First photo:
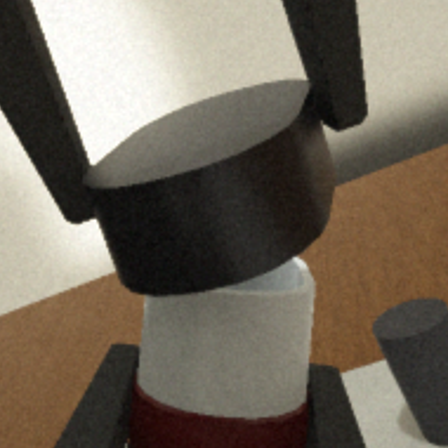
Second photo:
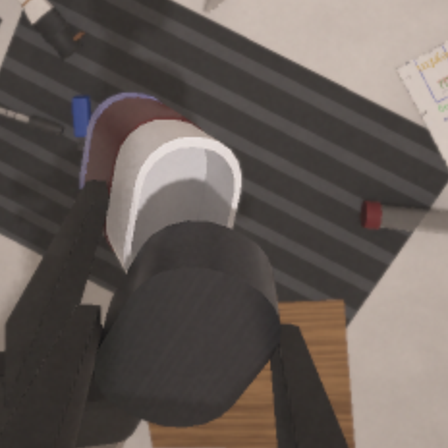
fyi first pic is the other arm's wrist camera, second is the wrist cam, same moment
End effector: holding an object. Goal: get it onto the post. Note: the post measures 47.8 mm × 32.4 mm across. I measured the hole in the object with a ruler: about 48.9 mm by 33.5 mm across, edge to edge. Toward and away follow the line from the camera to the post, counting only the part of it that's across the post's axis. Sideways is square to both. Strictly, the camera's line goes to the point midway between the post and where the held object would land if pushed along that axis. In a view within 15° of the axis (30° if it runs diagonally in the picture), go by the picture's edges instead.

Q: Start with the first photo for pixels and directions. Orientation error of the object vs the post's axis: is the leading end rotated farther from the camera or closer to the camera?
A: farther

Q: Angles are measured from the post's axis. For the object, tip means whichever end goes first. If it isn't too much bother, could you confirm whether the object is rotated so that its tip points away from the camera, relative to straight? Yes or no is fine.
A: Yes

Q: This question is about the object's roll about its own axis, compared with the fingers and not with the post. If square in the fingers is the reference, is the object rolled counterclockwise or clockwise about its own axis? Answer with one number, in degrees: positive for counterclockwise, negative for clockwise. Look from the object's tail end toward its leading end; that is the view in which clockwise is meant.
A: -23

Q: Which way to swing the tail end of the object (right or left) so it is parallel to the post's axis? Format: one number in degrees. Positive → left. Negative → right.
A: -22

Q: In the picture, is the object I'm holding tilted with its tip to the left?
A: No

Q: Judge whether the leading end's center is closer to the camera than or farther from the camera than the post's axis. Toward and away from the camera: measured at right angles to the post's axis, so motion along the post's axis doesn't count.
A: closer

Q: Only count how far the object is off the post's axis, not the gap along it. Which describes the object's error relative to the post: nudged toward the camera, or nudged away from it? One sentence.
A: It's nudged toward the camera.

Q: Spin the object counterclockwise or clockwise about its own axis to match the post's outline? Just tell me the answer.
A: counterclockwise

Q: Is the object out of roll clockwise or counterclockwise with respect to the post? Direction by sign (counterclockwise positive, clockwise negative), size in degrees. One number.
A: -14
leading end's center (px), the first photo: x=234, y=217
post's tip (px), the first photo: x=231, y=264
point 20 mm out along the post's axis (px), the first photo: x=240, y=168
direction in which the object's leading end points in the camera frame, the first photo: [0.31, 0.93, 0.20]
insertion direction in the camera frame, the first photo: [-0.09, 1.00, -0.02]
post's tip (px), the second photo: x=183, y=218
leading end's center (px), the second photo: x=187, y=299
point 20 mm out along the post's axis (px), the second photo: x=213, y=251
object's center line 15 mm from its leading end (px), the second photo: x=184, y=344
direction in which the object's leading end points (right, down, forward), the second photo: [0.08, -0.39, 0.92]
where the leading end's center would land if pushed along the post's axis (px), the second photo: x=171, y=276
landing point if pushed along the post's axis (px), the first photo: x=229, y=284

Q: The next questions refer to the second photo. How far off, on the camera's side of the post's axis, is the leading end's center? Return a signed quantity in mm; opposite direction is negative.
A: -13

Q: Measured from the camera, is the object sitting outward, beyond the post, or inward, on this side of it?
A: Outward
